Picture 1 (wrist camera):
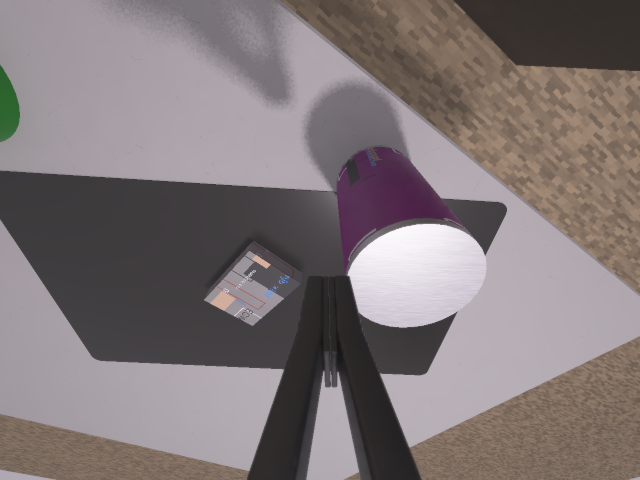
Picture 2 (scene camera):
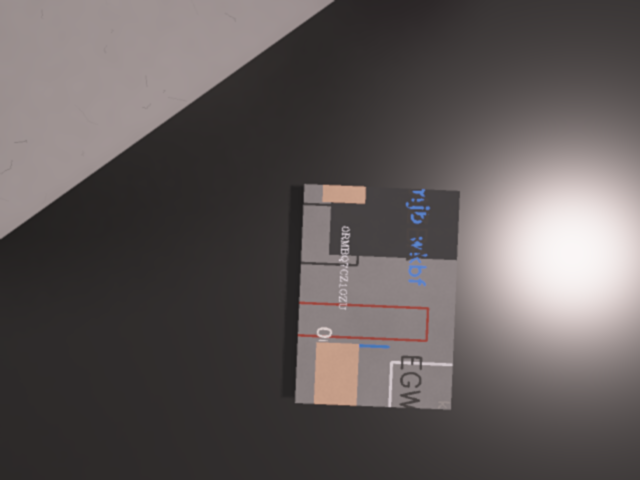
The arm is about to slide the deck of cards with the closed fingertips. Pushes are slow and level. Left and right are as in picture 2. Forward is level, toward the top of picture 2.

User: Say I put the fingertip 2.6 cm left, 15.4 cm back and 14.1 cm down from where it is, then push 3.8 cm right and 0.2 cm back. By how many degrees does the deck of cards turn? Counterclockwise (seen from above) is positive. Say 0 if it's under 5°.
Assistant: 16
